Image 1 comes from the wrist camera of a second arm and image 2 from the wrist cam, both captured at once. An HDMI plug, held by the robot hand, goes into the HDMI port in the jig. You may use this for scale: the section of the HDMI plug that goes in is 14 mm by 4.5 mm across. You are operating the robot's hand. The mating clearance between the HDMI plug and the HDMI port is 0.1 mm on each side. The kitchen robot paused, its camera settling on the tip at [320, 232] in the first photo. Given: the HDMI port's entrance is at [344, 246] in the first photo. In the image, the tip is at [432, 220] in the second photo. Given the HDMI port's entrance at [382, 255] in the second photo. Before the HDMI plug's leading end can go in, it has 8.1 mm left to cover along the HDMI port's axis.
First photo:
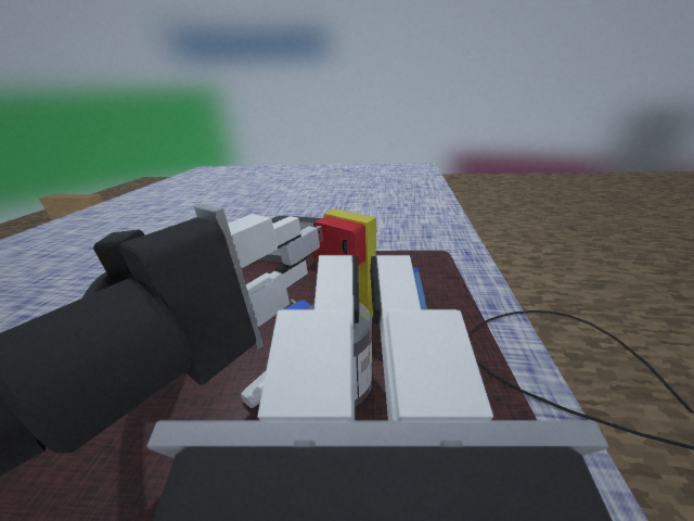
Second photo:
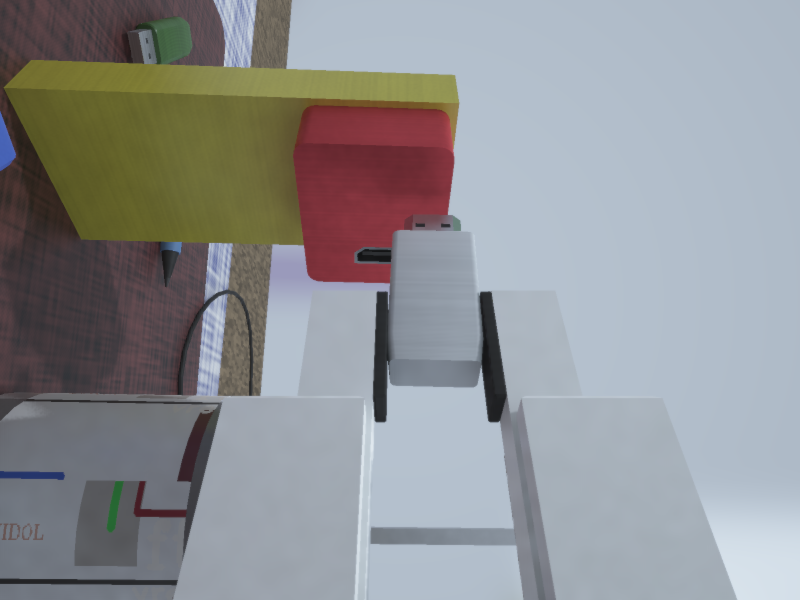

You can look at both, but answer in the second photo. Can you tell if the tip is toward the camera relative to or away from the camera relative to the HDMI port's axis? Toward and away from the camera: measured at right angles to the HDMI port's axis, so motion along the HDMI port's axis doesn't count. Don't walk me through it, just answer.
Toward
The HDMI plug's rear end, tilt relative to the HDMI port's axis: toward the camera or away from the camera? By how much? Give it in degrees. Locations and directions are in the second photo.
Away, 1.3 deg
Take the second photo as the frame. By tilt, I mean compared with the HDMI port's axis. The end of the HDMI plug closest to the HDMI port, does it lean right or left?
It leans right.
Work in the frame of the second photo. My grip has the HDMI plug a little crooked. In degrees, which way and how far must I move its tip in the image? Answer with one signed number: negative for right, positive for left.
1.8°
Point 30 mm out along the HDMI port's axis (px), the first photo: [323, 260]
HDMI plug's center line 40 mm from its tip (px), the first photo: [289, 252]
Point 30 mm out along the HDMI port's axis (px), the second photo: [379, 337]
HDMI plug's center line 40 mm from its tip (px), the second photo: [434, 350]
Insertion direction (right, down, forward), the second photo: [0.00, -0.74, 0.67]
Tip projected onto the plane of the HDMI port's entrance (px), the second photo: [431, 200]
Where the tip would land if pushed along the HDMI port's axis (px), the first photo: [326, 229]
